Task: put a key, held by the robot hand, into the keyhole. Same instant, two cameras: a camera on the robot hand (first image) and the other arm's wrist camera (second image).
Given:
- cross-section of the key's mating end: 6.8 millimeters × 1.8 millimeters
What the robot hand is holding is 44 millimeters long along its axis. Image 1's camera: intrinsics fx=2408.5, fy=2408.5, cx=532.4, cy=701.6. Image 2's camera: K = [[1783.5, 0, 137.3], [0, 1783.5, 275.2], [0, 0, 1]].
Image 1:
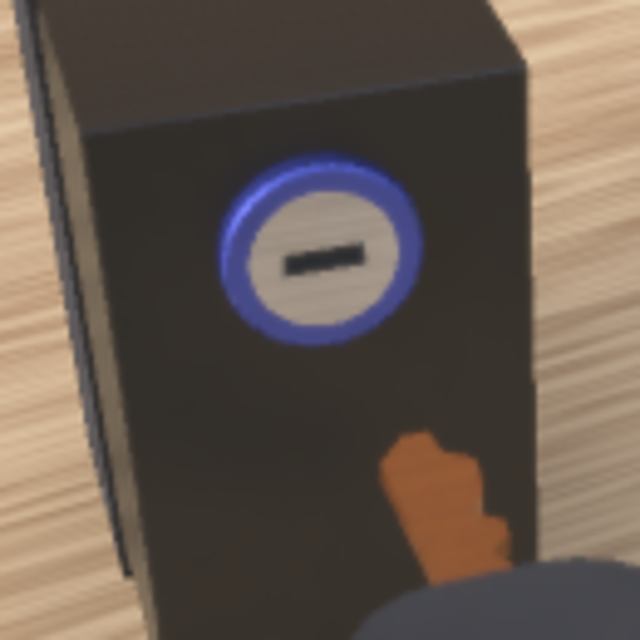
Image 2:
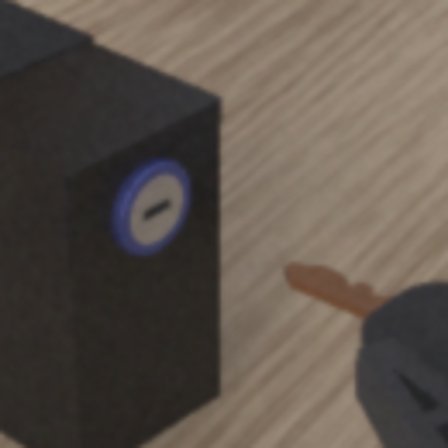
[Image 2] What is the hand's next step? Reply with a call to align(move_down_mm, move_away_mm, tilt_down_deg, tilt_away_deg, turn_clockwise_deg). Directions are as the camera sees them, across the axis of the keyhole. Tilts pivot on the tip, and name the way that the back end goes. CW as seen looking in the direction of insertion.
align(1.0, -0.1, 3, 0, 1)
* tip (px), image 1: [415, 444]
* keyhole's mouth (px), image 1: [324, 259]
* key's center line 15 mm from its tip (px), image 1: [470, 552]
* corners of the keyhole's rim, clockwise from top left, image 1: [281, 255], [364, 241], [366, 263], [284, 277]
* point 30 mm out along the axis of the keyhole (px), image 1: [407, 456]
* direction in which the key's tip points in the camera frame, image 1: [-0.30, -0.59, 0.75]
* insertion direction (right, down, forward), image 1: [-0.27, -0.63, 0.73]
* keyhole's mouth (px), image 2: [156, 209]
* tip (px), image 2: [288, 268]
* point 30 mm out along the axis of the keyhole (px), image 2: [287, 274]
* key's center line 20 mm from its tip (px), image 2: [388, 310]
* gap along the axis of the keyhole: 29.6 mm
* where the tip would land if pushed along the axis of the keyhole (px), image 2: [159, 204]
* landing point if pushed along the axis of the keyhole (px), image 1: [332, 251]
